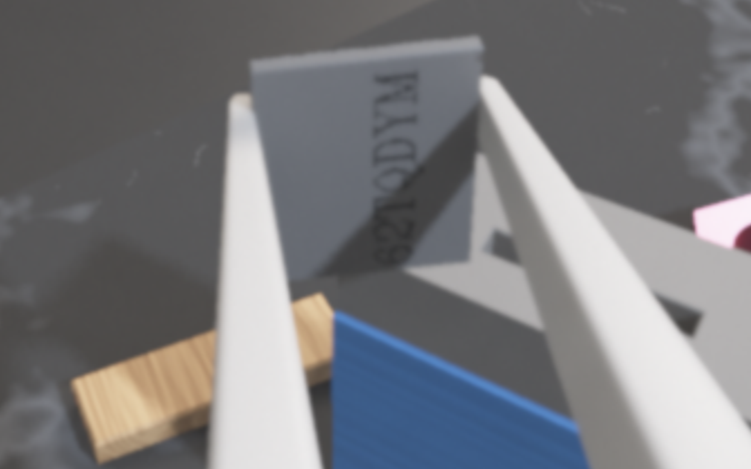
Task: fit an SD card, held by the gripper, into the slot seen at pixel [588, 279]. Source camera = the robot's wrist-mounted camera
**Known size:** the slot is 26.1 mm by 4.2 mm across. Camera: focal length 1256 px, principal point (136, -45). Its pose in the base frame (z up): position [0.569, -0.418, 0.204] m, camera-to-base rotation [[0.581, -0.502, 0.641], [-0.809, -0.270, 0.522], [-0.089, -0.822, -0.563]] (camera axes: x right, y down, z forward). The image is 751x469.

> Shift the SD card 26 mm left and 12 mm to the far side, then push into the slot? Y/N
No. That move goes the wrong way. Roll the SD card 38° clockwise, as seen from its upper end. Move the SD card 26 mm right and 12 mm to the far side. Then guide it straight in.
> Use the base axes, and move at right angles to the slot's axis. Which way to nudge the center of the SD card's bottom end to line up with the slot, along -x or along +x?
+x
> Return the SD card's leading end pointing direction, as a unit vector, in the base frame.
[0.00, -0.02, -1.00]
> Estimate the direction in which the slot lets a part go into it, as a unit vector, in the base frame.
[0.00, 0.00, -1.00]
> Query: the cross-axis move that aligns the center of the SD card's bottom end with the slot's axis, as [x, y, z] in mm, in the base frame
[20.1, -20.2, 0.0]
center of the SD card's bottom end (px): (365, 267)
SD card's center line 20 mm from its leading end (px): (365, 139)
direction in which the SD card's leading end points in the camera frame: [0.10, 0.83, 0.55]
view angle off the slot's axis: 42°
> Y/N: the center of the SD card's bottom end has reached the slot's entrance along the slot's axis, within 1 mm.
no
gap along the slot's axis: 10 mm
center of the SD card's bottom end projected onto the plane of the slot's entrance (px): (364, 322)
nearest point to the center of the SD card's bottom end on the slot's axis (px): (597, 223)
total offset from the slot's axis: 29 mm
